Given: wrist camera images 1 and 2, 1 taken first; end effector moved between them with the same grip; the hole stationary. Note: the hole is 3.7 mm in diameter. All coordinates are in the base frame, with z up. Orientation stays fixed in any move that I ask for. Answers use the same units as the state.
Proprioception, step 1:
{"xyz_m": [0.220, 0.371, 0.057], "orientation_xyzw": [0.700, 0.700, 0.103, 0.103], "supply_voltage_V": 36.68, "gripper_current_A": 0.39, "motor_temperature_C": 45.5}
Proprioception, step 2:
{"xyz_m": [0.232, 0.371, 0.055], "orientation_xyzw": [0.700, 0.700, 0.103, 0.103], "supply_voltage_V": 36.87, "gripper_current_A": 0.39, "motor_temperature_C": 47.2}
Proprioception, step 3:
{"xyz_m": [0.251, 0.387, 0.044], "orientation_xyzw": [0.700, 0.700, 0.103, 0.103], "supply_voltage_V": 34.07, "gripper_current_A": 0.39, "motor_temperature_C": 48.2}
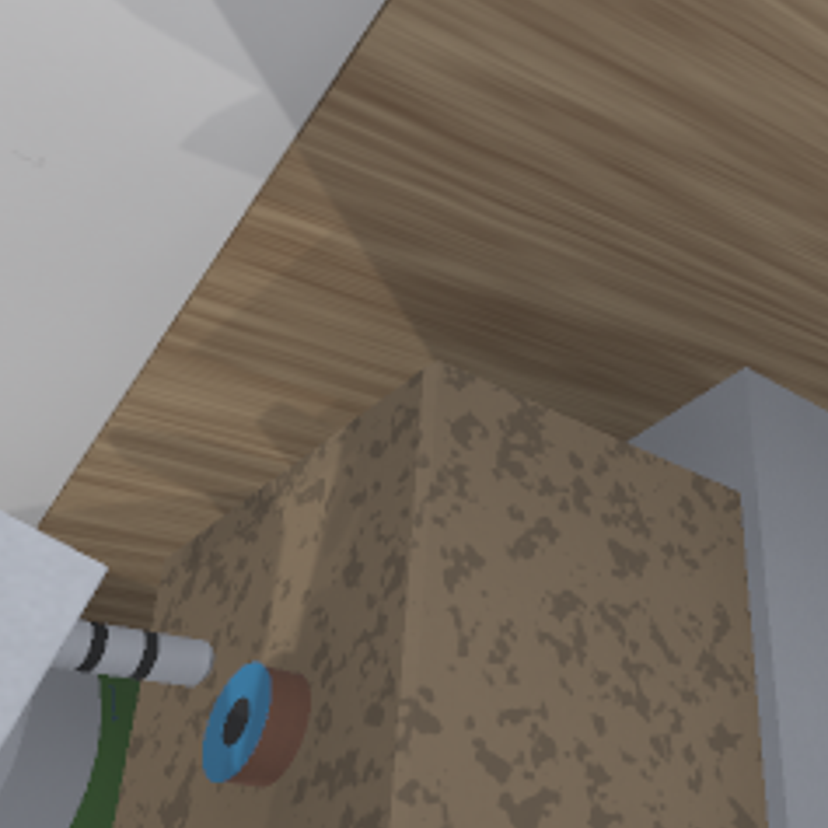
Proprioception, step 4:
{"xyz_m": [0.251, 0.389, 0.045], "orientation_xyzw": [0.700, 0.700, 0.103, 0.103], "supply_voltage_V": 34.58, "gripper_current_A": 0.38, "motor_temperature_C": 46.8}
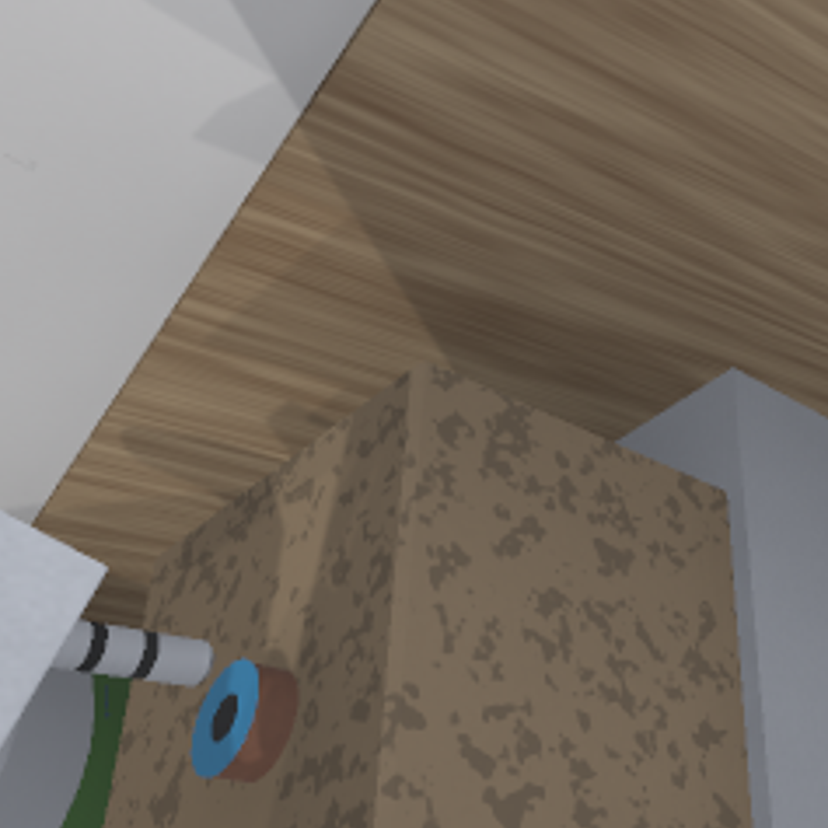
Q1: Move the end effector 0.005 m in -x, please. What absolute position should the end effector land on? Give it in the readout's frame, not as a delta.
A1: [0.246, 0.389, 0.045]

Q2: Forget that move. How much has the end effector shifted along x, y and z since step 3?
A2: [0.000, 0.002, 0.001]
